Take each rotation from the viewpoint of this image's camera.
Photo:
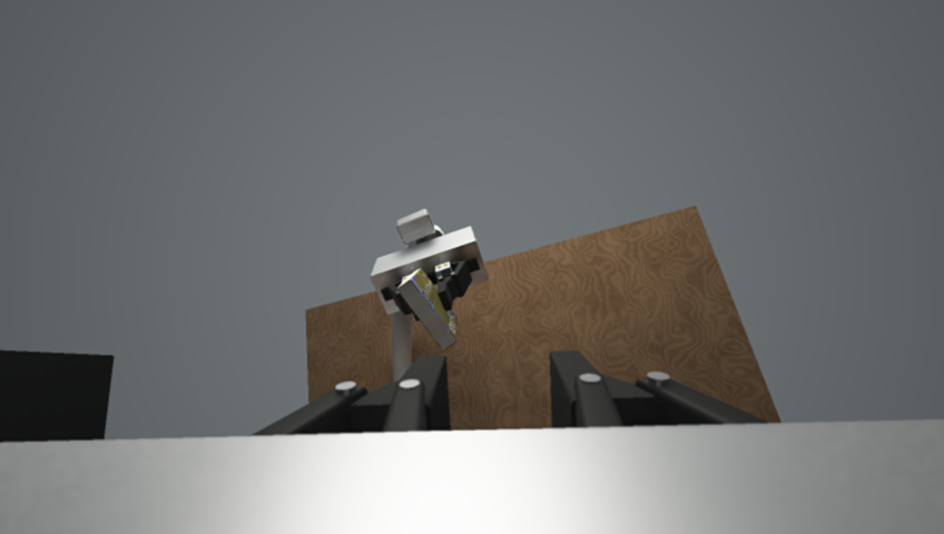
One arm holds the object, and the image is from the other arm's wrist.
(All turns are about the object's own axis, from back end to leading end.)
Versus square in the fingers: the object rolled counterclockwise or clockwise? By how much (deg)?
Counterclockwise, 17 degrees
